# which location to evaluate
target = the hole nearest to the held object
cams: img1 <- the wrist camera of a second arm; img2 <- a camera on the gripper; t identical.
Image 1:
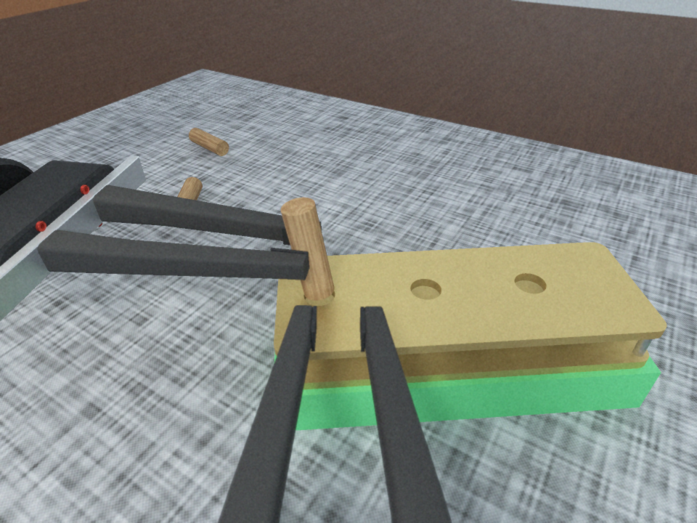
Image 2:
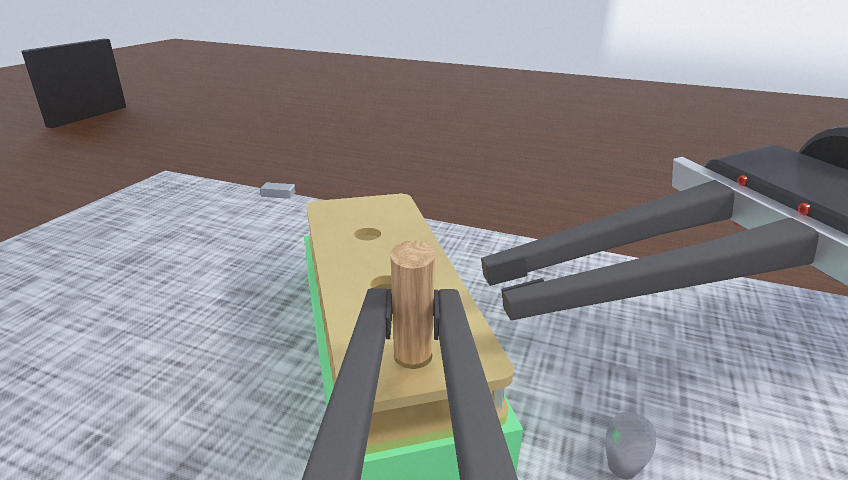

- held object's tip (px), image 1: [319, 290]
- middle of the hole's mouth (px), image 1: [319, 294]
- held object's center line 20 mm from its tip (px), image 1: [311, 258]
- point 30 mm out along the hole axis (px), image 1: [316, 247]
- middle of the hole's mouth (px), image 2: [413, 355]
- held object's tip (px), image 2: [412, 349]
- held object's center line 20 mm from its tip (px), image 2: [412, 313]
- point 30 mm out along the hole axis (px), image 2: [413, 294]
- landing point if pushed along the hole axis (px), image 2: [412, 355]
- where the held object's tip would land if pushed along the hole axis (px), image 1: [319, 294]
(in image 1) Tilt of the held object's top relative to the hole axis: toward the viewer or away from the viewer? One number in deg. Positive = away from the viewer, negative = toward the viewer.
+3
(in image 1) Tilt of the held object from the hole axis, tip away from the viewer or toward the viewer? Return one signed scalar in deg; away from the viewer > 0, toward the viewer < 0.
-3
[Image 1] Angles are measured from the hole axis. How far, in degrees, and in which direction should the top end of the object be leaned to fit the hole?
8° to the right
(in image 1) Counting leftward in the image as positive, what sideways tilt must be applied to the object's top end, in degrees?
-8°
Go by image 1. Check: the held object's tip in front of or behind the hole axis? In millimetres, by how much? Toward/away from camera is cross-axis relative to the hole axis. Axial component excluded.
0.1 mm behind
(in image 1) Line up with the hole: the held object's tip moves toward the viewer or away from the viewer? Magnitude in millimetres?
0.1 mm toward
